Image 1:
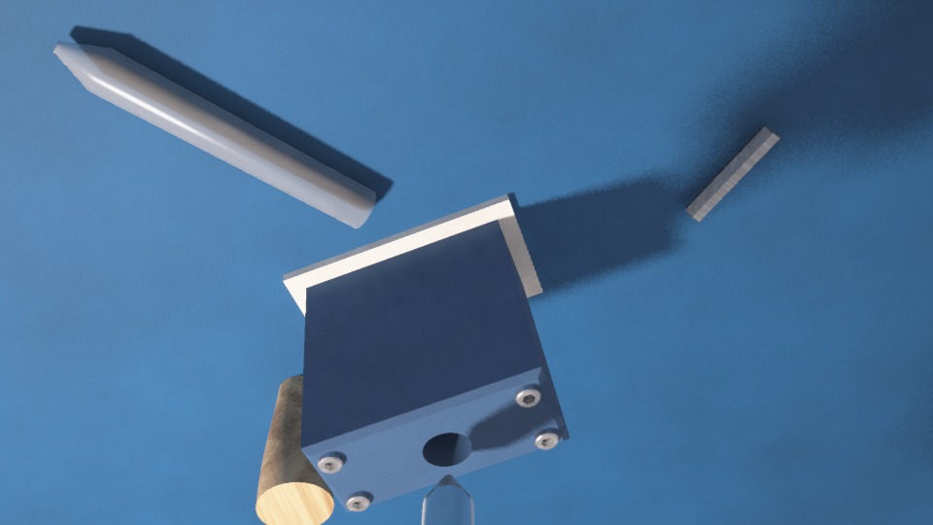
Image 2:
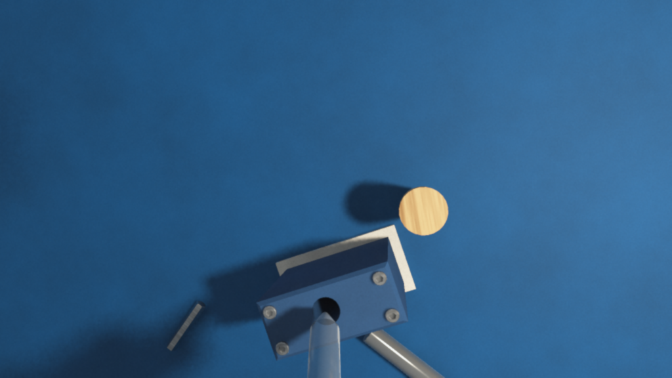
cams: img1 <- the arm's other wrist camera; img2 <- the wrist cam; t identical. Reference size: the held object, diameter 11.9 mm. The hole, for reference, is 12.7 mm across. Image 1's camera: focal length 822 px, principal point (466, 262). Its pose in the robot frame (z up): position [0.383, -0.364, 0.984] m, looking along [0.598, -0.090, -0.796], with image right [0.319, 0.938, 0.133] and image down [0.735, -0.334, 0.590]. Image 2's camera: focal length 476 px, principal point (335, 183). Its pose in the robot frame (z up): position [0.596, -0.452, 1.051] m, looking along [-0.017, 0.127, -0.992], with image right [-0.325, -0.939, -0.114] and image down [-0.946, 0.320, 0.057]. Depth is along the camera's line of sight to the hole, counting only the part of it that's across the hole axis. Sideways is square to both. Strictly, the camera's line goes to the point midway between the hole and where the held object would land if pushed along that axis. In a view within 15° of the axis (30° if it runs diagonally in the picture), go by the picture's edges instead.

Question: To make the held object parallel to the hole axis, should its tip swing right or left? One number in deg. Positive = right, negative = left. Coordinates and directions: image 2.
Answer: 13
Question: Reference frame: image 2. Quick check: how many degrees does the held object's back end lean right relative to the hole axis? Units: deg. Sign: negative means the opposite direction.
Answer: 13
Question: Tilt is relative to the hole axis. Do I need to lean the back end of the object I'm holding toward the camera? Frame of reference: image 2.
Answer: Yes.
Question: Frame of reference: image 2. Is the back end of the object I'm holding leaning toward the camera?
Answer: No.
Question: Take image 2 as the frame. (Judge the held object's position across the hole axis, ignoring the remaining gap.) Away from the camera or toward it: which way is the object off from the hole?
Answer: toward
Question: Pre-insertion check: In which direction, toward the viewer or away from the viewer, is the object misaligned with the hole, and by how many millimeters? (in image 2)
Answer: Toward the viewer, 1.3 mm
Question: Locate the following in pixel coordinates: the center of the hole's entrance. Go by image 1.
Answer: (447, 450)
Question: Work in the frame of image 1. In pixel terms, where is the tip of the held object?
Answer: (448, 479)
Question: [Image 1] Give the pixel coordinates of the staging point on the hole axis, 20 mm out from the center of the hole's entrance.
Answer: (457, 516)
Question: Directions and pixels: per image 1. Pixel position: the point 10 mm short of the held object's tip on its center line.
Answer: (448, 505)
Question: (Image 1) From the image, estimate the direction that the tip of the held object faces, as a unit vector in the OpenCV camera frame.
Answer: [-0.01, -0.34, 0.94]
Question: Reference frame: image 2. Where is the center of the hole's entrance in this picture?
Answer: (326, 311)
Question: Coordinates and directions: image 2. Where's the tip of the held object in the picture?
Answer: (325, 315)
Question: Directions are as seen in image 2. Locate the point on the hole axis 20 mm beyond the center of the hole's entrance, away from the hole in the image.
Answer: (319, 327)
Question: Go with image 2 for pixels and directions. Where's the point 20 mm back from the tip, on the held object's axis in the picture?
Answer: (324, 346)
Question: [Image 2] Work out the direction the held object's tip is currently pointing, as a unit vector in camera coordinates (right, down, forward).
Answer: [-0.01, -0.34, 0.94]
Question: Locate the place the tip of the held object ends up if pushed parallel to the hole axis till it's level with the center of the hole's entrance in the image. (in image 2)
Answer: (327, 308)
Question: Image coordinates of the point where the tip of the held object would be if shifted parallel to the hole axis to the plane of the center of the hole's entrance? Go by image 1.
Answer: (444, 453)
